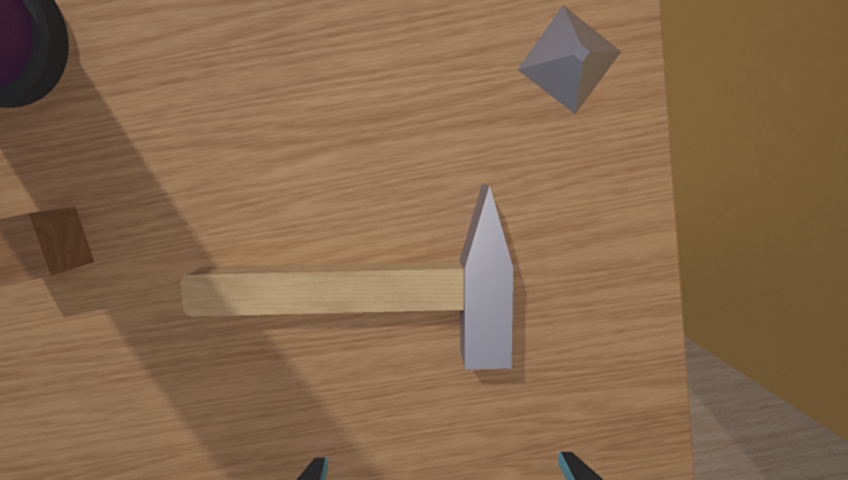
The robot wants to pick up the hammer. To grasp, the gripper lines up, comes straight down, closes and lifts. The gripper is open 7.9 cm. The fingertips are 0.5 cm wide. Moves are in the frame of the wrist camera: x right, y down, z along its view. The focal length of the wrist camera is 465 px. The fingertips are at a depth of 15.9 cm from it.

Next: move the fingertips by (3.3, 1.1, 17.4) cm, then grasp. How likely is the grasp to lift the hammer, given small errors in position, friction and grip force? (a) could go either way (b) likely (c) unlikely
a
